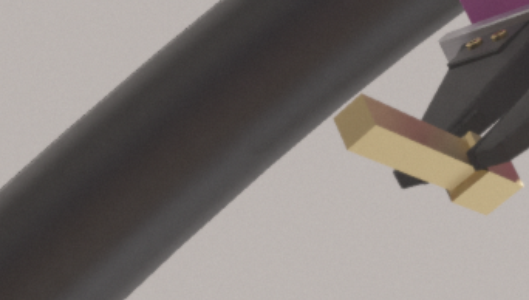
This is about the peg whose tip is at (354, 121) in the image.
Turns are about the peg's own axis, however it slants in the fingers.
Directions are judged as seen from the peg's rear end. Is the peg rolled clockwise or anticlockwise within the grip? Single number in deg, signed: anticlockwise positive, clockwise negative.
-27
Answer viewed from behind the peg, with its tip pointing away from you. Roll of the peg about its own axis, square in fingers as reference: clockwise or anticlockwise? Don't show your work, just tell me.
Clockwise
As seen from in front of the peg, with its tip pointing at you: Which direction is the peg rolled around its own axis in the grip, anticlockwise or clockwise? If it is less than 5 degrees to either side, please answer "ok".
Anticlockwise
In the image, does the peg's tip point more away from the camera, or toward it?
Toward
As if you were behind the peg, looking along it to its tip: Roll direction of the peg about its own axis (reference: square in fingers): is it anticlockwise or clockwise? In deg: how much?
27 degrees clockwise
